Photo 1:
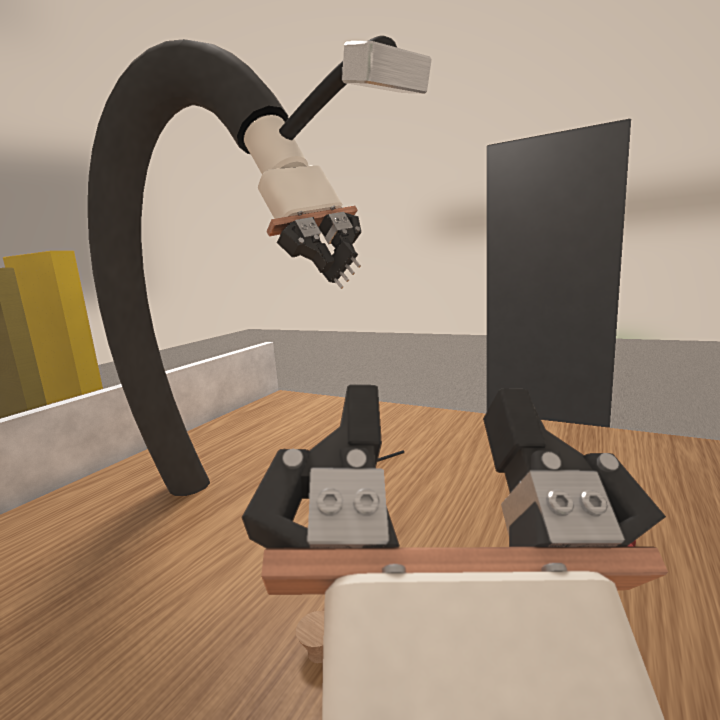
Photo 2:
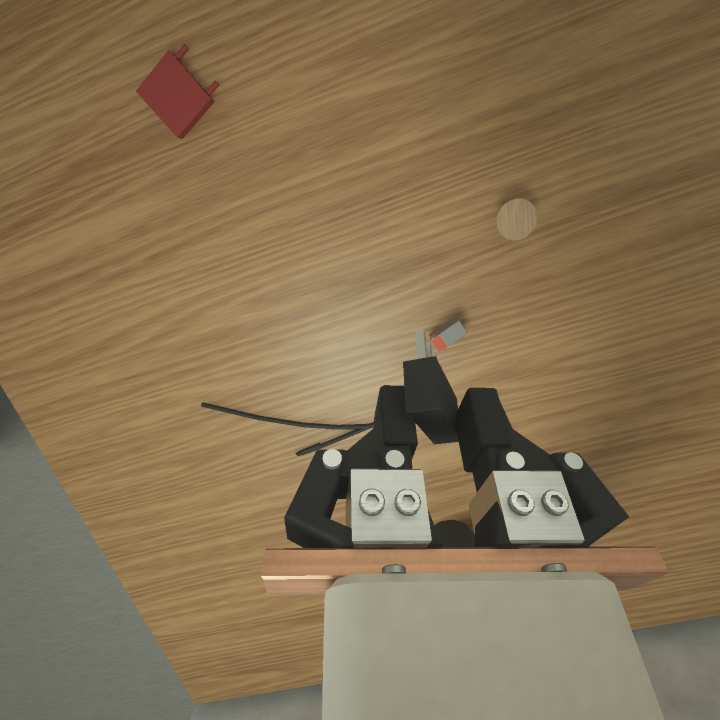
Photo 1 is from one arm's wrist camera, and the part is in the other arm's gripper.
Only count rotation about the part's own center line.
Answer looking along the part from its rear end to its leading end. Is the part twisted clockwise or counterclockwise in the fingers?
Counterclockwise
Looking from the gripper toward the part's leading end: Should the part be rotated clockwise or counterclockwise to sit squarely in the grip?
Clockwise
